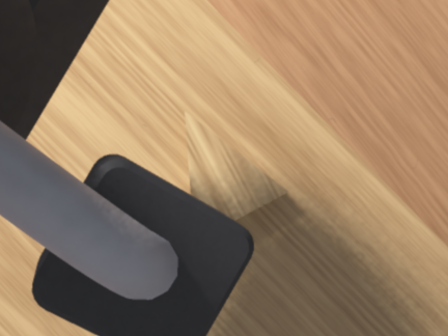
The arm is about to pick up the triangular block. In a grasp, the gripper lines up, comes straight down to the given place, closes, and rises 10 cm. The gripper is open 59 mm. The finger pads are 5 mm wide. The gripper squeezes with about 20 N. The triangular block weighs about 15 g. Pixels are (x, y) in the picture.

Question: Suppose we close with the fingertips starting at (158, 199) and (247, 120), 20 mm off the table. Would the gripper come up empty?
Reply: Yes
